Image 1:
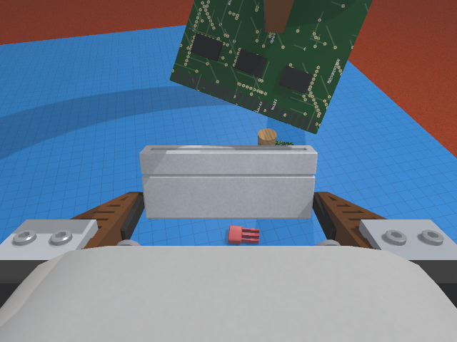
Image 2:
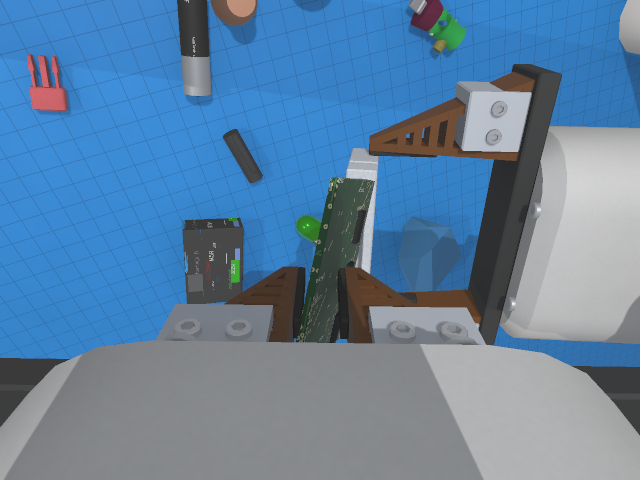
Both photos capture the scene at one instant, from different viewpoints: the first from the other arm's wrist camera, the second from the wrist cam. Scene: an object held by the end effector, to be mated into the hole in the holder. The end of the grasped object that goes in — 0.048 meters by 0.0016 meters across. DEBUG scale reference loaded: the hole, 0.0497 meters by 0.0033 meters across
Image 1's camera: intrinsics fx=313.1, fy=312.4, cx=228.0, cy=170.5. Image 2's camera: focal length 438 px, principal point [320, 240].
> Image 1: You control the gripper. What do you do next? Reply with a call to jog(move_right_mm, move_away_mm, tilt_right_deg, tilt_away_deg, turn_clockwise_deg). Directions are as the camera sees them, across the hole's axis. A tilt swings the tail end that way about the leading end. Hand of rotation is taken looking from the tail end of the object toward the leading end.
jog(-4.2, -0.4, -20, -9, -7)

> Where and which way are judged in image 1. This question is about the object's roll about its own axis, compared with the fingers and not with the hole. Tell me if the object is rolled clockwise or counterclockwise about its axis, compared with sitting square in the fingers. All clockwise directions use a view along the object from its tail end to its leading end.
clockwise
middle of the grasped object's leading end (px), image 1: [242, 107]
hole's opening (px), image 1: [228, 148]
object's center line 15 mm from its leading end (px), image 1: [259, 59]
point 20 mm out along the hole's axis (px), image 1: [228, 84]
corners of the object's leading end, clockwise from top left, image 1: [170, 80], [314, 134], [313, 133], [172, 81]
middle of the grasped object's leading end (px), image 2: [353, 261]
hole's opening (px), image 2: [357, 252]
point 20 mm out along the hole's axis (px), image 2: [351, 287]
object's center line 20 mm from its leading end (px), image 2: [338, 275]
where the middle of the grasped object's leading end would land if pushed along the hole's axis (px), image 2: [356, 240]
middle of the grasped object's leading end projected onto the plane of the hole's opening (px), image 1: [241, 148]
